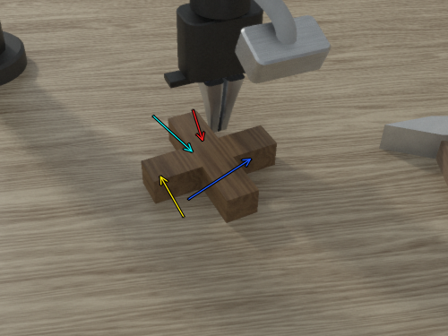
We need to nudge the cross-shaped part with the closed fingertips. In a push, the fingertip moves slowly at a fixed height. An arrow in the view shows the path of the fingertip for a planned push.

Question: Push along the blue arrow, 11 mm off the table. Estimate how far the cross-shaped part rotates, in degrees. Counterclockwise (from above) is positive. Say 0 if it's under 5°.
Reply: 45
